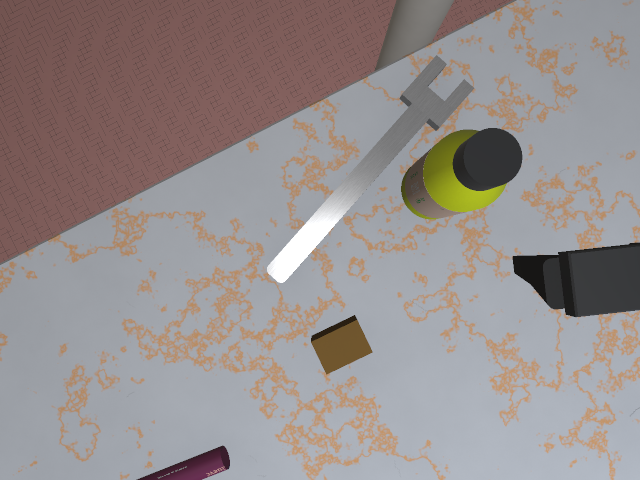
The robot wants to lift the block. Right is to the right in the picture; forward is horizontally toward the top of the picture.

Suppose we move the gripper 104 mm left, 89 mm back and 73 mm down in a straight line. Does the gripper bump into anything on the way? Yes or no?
No
